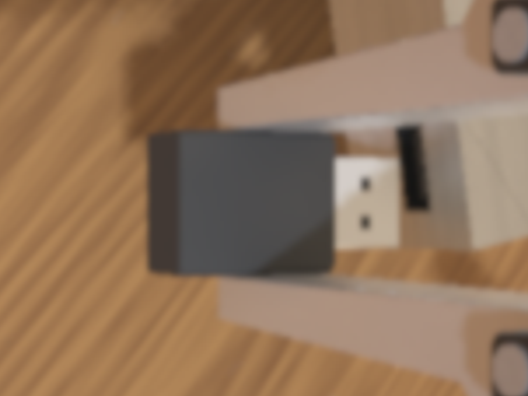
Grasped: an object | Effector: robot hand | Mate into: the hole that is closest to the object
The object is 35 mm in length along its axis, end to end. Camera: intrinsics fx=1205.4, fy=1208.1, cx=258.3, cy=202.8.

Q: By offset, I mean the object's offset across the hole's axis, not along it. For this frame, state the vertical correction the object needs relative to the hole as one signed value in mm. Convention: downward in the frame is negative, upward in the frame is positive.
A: +4.3 mm
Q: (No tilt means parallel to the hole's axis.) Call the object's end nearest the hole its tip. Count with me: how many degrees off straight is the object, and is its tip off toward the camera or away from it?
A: 6 degrees, toward the camera.
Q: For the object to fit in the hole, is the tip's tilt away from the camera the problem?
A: No
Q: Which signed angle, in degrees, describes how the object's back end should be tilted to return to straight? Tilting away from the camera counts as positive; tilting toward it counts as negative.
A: -6°
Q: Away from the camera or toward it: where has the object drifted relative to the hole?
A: Away from it
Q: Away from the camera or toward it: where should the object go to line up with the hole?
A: Toward it
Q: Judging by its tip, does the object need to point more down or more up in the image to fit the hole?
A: up
